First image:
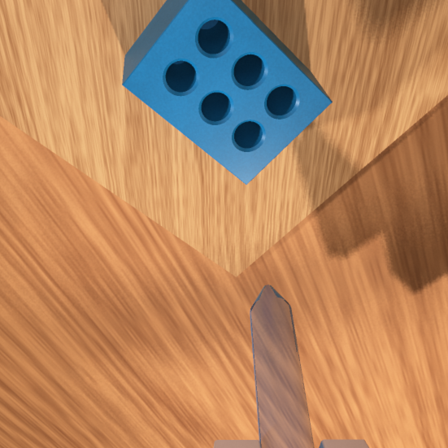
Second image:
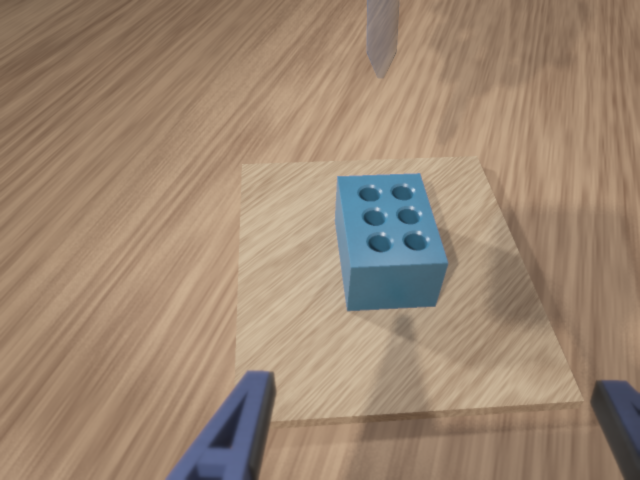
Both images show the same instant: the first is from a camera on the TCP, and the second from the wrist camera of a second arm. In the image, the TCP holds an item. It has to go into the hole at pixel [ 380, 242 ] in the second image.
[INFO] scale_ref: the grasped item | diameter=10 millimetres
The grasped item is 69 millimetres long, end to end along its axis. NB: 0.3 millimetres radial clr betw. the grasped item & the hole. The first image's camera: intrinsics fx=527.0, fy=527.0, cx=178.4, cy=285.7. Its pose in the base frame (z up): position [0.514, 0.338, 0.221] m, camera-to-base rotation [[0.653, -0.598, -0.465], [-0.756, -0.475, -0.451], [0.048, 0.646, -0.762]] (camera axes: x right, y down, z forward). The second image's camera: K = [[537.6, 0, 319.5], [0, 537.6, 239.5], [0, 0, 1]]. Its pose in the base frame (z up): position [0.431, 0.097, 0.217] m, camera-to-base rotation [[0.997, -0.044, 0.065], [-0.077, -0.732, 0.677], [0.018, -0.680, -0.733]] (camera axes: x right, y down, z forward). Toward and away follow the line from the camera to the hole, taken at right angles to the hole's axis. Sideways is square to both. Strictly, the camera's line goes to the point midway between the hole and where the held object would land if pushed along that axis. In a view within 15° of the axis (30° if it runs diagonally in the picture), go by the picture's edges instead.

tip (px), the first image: (267, 288)
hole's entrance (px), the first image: (248, 136)
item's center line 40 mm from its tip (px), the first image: (283, 419)
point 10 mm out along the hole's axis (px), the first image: (252, 148)
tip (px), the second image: (380, 77)
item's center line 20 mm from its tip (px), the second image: (382, 17)
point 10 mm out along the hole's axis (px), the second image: (382, 226)
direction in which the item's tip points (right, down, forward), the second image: [0.04, 0.74, 0.67]
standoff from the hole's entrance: 80.9 mm
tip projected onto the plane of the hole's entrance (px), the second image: (362, 238)
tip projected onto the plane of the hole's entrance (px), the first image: (229, 146)
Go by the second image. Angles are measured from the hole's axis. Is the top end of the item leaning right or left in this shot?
Left.
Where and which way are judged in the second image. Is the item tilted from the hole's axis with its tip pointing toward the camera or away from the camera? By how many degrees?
toward, 4°
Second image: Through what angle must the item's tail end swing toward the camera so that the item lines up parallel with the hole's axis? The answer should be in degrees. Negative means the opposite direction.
4
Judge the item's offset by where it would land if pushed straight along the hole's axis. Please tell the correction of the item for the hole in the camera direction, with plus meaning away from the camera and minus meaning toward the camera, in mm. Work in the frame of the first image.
-1.4 mm
